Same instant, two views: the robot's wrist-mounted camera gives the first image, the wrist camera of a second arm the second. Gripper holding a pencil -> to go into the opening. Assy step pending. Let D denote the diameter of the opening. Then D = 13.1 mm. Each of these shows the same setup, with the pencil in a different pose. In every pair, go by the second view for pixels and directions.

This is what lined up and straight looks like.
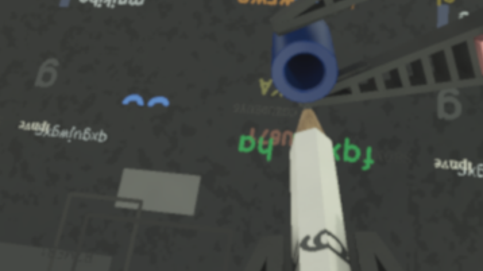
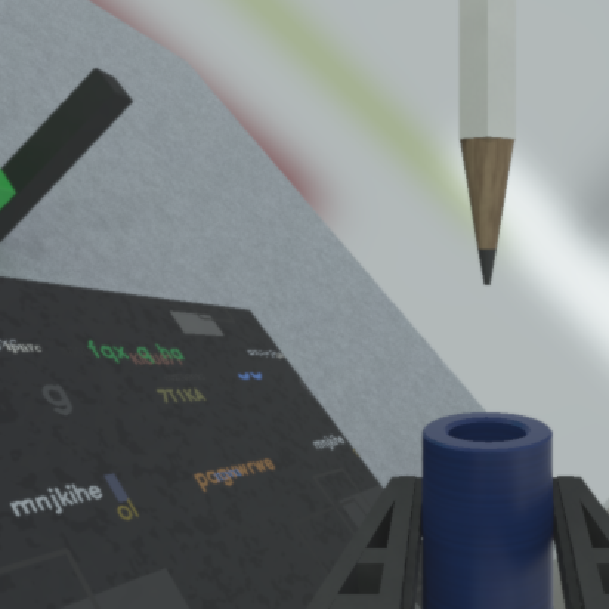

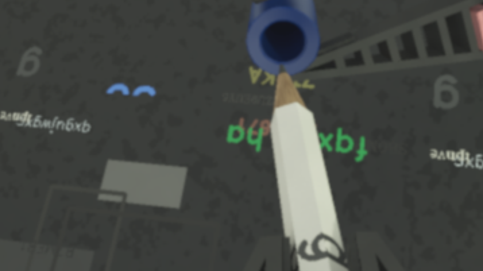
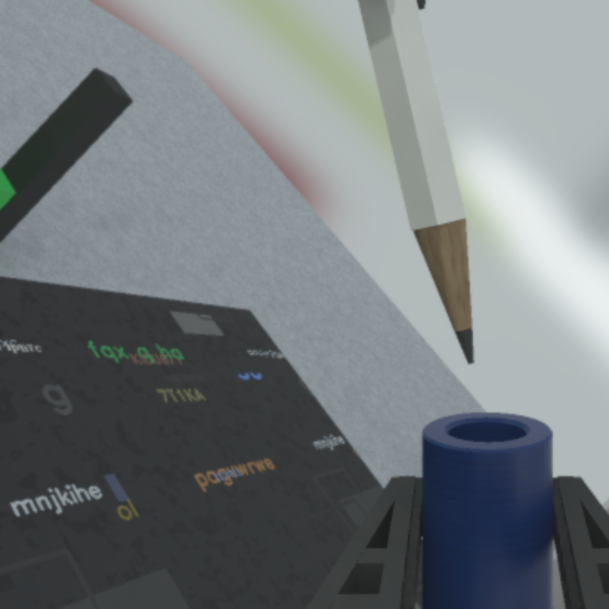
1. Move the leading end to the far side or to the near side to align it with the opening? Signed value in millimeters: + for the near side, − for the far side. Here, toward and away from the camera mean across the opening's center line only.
+1
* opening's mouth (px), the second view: (487,429)
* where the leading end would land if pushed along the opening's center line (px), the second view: (471,426)

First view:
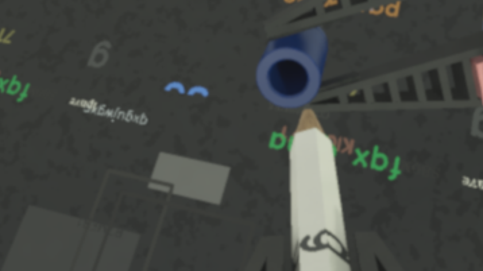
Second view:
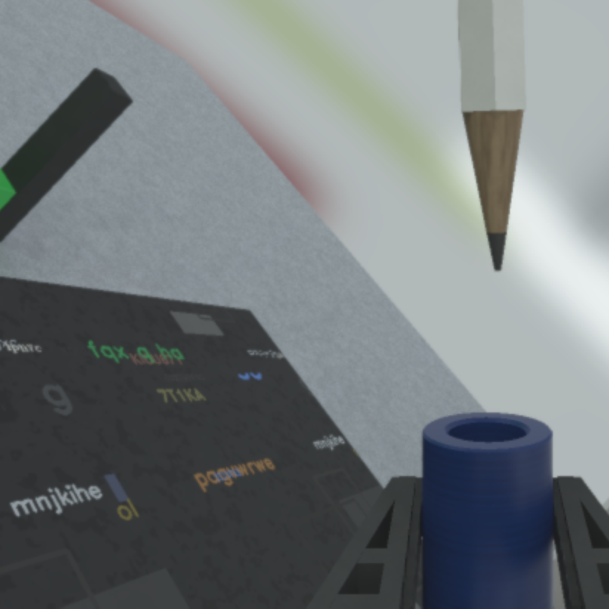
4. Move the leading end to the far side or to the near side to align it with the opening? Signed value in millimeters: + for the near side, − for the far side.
-10
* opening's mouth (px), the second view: (487,429)
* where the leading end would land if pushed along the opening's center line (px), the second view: (498,448)

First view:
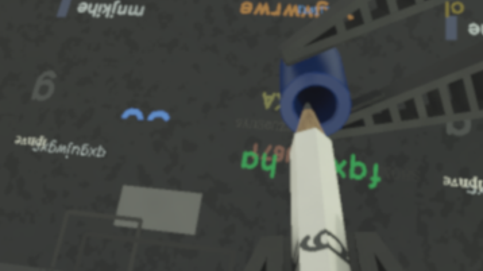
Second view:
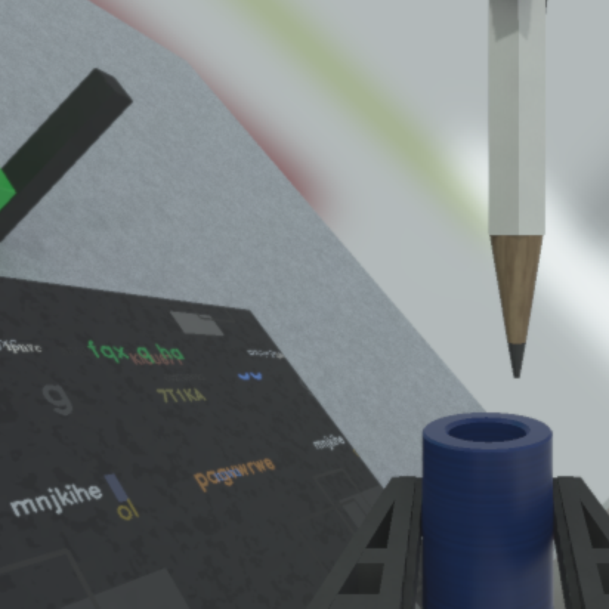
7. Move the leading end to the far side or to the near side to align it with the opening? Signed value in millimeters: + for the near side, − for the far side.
+2
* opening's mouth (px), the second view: (487,429)
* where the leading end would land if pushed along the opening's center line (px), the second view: (516,426)

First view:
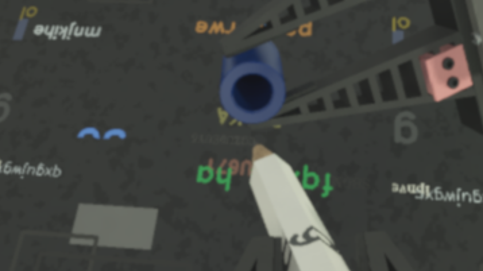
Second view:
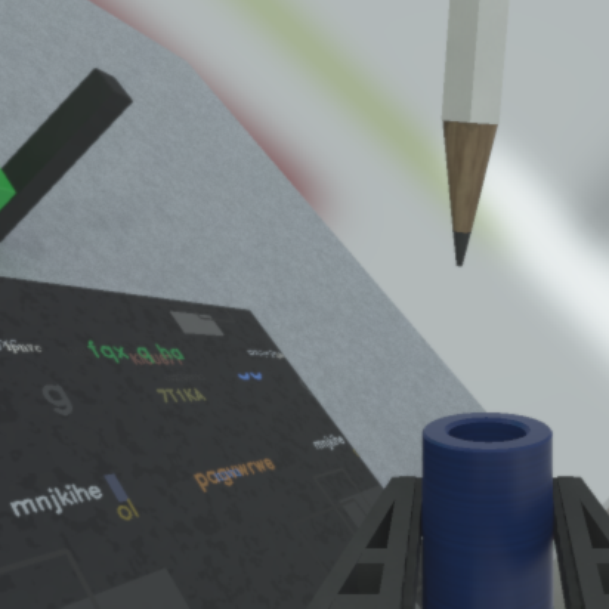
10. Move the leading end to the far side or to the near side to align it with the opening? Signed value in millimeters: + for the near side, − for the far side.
+1
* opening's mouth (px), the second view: (487,429)
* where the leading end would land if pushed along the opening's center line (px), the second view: (459,427)
